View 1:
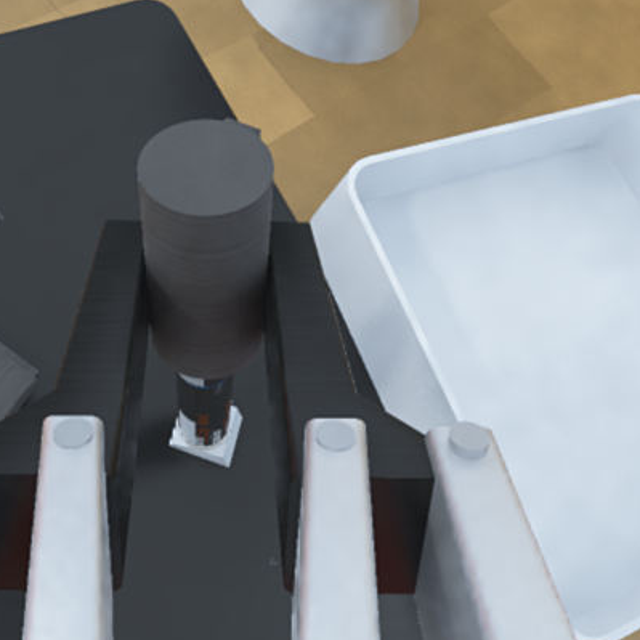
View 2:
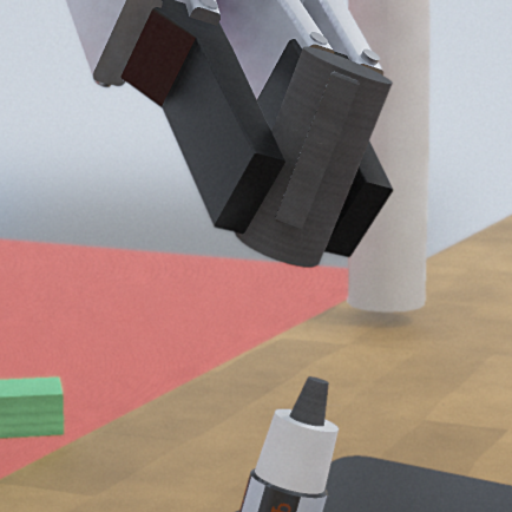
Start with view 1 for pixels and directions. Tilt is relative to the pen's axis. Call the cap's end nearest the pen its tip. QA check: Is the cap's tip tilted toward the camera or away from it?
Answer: The tip is tilted 10.8° toward the camera.

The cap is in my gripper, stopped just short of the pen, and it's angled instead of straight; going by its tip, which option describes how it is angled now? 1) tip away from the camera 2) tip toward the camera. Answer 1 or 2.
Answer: 2

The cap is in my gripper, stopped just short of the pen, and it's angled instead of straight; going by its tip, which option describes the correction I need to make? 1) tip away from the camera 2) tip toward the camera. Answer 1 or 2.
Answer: 1

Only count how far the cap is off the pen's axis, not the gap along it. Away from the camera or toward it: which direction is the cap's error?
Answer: Toward the camera.
